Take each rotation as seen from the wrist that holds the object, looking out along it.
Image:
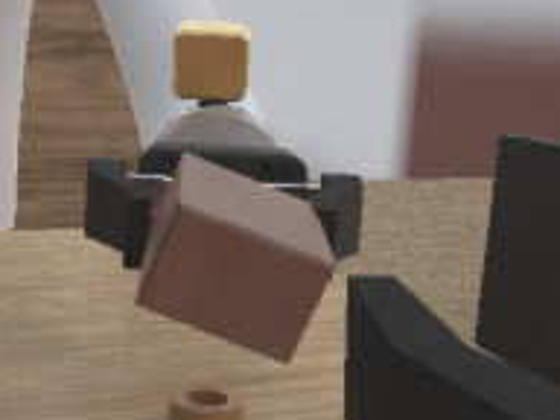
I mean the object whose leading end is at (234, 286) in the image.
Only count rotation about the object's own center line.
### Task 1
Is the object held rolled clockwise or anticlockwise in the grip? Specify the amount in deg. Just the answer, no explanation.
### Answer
Anticlockwise, 19 deg
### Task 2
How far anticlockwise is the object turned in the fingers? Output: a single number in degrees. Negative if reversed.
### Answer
19
